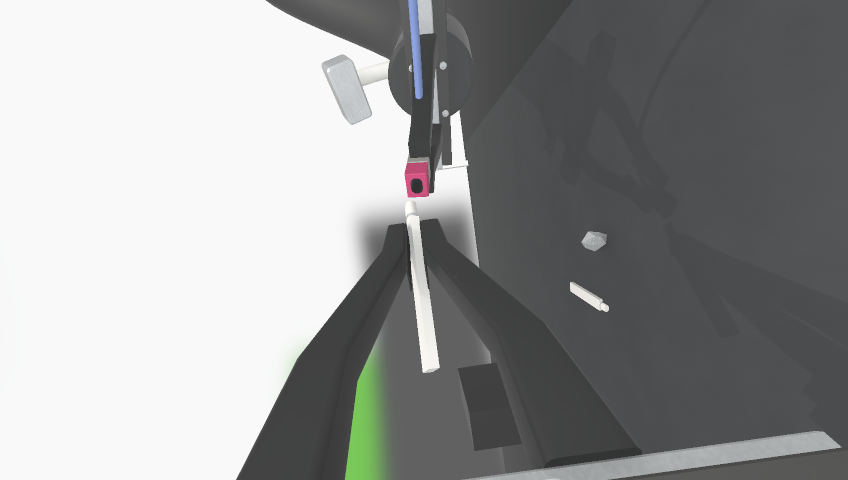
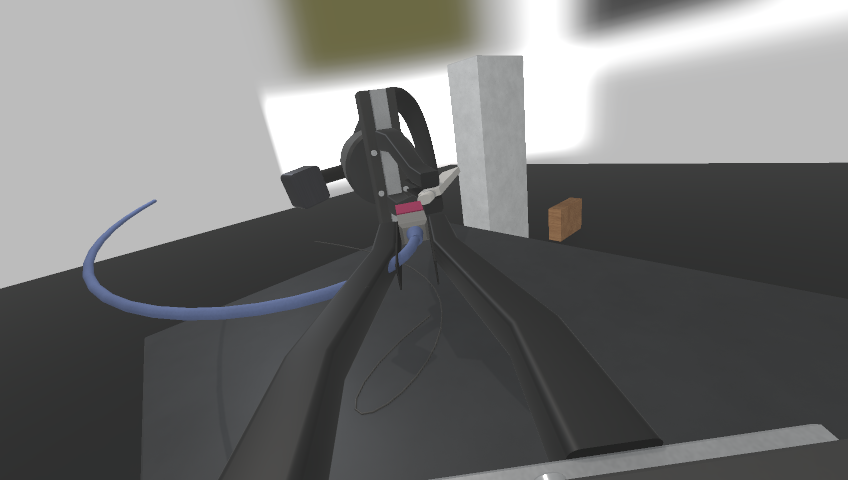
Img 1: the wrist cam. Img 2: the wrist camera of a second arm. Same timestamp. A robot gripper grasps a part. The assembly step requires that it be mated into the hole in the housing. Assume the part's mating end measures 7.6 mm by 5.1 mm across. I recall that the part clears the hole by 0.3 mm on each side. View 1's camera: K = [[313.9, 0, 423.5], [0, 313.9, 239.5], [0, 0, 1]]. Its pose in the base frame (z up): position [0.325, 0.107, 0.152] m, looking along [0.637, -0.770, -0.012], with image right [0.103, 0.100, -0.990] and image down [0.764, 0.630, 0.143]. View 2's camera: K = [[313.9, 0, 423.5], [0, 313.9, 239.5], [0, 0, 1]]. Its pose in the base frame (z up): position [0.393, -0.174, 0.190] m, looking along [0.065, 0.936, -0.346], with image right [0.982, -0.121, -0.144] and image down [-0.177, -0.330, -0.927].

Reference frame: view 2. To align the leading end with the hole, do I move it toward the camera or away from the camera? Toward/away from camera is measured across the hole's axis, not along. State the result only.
Away
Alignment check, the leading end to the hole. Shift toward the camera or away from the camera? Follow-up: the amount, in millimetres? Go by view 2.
Away, 2.5 mm
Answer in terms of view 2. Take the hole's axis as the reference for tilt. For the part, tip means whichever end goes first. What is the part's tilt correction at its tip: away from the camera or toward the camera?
The tip needs 12° away from the camera.
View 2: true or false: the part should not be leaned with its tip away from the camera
false
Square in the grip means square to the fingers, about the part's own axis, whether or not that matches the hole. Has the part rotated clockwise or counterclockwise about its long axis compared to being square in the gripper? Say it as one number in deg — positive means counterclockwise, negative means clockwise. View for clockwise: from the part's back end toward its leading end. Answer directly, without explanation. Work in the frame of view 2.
-14
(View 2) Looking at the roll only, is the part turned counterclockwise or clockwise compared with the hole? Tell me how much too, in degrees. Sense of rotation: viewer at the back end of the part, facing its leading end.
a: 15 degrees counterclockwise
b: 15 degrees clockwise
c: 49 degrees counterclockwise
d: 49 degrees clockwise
b
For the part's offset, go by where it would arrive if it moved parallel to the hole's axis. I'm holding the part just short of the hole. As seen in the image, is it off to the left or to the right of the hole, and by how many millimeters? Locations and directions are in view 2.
To the right, 9.1 mm
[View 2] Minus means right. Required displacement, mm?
9.1 mm
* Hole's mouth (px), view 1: (416, 186)
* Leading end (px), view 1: (410, 205)
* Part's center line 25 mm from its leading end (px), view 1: (416, 252)
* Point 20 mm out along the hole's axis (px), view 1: (413, 210)
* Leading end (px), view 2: (424, 199)
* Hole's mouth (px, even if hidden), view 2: (409, 211)
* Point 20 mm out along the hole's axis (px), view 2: (405, 197)
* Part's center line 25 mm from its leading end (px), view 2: (435, 188)
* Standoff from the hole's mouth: 2.6 mm
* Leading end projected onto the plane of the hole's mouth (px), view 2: (425, 201)
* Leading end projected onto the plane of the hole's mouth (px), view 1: (410, 202)
